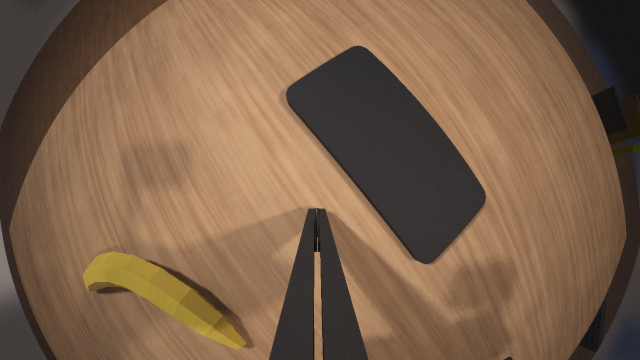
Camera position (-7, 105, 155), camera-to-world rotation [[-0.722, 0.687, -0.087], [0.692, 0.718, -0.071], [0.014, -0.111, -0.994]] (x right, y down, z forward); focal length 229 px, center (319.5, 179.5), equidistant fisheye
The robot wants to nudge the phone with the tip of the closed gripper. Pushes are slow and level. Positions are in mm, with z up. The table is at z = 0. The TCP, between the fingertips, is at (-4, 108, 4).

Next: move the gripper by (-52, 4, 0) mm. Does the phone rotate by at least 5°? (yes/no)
no
